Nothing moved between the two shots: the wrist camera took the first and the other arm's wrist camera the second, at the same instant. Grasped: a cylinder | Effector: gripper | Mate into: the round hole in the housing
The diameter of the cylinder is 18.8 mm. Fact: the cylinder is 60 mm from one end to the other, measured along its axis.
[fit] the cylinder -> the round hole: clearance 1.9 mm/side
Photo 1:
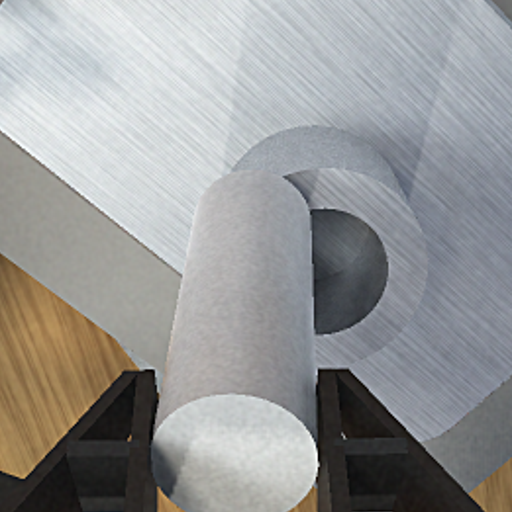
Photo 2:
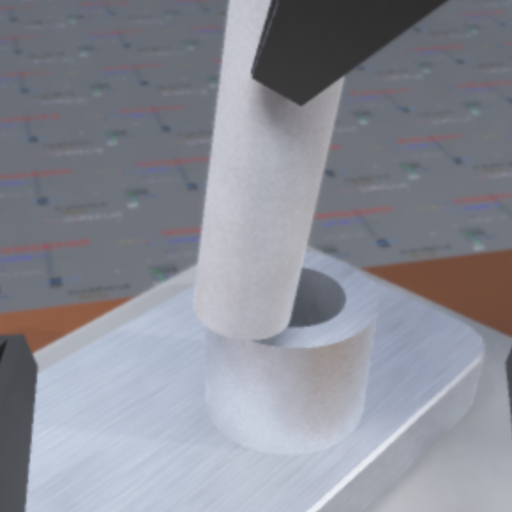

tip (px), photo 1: (252, 225)
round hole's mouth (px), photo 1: (321, 274)
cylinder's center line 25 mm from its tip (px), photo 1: (245, 304)
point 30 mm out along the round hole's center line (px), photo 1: (337, 351)
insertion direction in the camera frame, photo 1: [0.00, -0.51, 0.86]
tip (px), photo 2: (242, 308)
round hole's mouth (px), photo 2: (291, 295)
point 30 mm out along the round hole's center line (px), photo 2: (299, 157)
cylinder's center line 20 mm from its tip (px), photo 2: (257, 218)
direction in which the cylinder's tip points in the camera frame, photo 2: [-0.15, 0.72, 0.67]
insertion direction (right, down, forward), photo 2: [-0.03, 0.76, 0.64]
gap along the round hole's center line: 0.45 cm
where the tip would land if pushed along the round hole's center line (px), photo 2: (241, 327)
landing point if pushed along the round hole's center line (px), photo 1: (251, 216)

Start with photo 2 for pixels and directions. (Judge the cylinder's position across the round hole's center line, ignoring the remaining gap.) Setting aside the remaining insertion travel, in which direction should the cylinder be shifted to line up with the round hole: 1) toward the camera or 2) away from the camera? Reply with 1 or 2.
2

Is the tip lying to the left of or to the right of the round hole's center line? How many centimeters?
left, 0.96 cm

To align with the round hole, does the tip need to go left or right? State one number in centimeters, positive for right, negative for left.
0.96

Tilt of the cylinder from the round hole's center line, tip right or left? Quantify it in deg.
left, 7°

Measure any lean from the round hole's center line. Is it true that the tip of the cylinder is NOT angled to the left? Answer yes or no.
no

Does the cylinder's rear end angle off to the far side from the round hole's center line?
no

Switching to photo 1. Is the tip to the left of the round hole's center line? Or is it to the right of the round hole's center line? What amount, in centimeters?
left, 1.00 cm

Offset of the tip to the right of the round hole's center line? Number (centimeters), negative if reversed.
-1.00

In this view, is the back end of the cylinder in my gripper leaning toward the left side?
Yes

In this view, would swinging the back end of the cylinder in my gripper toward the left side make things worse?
Yes
